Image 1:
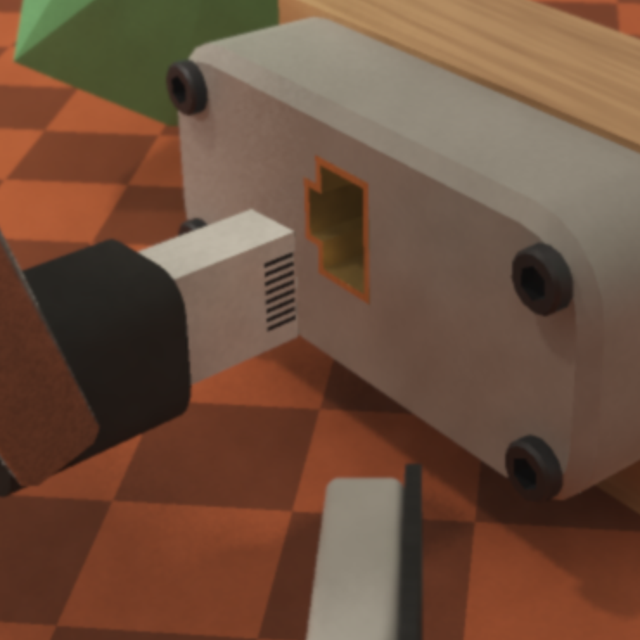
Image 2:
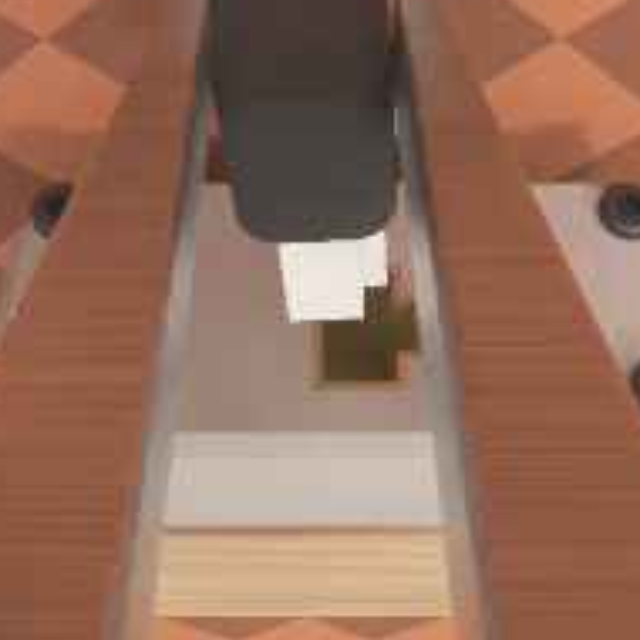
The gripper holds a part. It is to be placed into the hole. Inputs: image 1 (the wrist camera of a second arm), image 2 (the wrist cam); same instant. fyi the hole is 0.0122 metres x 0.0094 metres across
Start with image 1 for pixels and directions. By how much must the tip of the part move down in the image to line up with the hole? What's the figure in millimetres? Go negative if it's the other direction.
-1.8
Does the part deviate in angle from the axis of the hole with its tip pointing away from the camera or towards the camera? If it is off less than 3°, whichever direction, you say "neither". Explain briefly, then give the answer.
Tip at x=276, y=272
20 mm back along its center line: x=102, y=344
If it were straight, that would be at x=94, y=339
The difference has a component of 5.4 px towards the camera
At about 4.25 px/mm, that's 5.4 / 4.25 = 1.3 mm
Its rear end leans asin(1.3 / 20) = 4° that way, so its tip points away from the camera
=> away
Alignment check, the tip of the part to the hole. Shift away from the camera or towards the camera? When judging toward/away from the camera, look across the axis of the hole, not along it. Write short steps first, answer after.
Image 1: tip at x=276, y=272, hole at x=342, y=229
Image 2: tip at x=326, y=265, hole at x=358, y=325
Let g be the gap along the axis, d the offset away from image 1's camera, and s the offset downward in image 1
s ≈ 1.8 mm
In image 1 it looks 7.5 mm out along the axis: 0.85 g + 0.53 d = 7.5
In image 2 it looks -3.2 mm across the axis (right is positive): 0.8 d - 0.6 s = -3.2
Solving: g = 10.5 mm, d = -2.6 mm
=> away
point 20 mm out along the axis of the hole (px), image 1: x=176, y=289
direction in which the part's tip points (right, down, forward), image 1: [0.72, -0.30, 0.63]
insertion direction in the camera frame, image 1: [0.77, -0.28, 0.58]
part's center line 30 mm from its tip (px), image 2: x=302, y=49
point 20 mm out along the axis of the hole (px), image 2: x=365, y=205
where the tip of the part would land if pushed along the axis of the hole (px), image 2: x=325, y=325
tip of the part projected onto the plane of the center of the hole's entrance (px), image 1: x=361, y=241
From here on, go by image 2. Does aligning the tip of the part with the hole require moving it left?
no
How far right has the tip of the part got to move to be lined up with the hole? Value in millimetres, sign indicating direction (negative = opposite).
3.3
